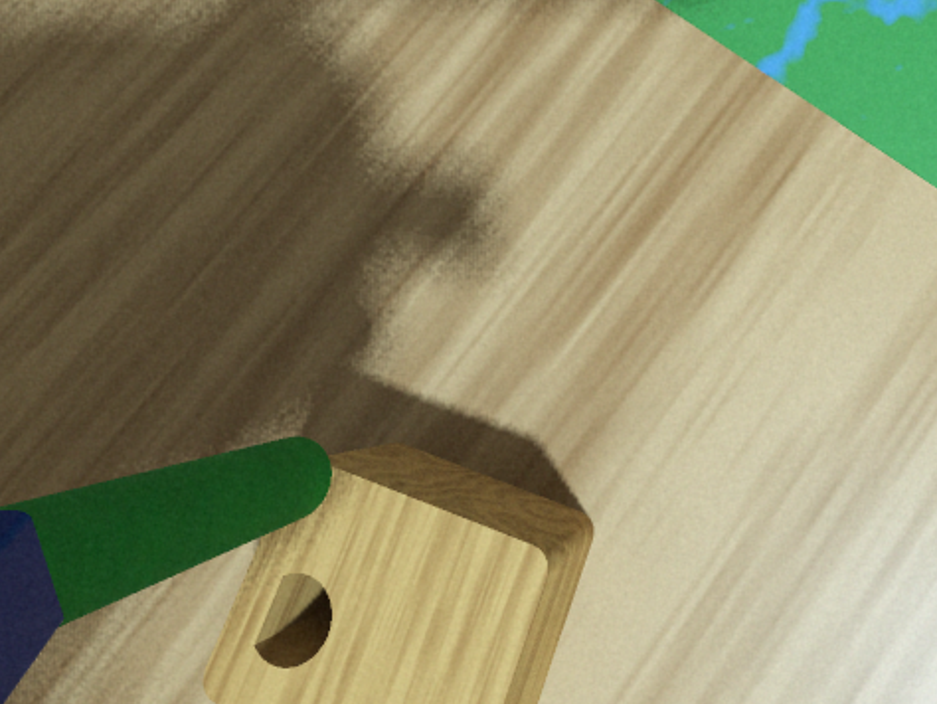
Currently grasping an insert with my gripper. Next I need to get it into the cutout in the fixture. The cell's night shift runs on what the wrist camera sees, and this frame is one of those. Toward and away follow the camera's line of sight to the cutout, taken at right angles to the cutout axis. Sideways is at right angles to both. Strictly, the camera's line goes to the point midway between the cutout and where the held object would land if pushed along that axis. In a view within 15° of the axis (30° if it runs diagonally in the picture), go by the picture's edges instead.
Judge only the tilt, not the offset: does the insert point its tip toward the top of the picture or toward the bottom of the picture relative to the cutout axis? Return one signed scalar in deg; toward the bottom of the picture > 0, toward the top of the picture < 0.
-4

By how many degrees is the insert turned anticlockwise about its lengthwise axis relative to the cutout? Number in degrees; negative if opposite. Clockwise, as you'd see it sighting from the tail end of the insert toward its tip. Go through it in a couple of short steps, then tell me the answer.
Across its tip, its midline runs from [284, 522] to [297, 436]
Matched to the cutout, that would run from [273, 519] to [308, 438]
So it's rolled about 17° anticlockwise
Answer: 17

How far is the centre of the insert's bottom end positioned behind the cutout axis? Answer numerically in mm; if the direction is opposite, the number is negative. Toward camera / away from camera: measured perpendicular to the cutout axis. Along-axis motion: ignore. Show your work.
Tip at [291, 478], cutout at [291, 619]
Gap along the axis ≈ 15.3 mm
Pushed straight in, it lands at [350, 465]
Its miss has a component of 87.0 px toward the viewer
Scale that way ≈ 6.71 px/mm
Offset = 87.0 / 6.71 = 13.0 mm
Answer: -13.0

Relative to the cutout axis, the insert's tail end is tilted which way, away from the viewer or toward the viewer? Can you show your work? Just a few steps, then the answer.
Tip at [291, 478]
30 mm back along its center line: [142, 529]
If it were straight, that would be at [115, 519]
The difference has a component of 25.4 px toward the viewer
At about 10.06 px/mm, that's 25.4 / 10.06 = 2.5 mm
Its tail end leans asin(2.5 / 30) = 5° that way, so its tip points away from the viewer
Answer: Toward

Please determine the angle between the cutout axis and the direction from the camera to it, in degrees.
33

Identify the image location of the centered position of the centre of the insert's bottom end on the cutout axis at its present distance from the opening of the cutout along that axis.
[221, 655]
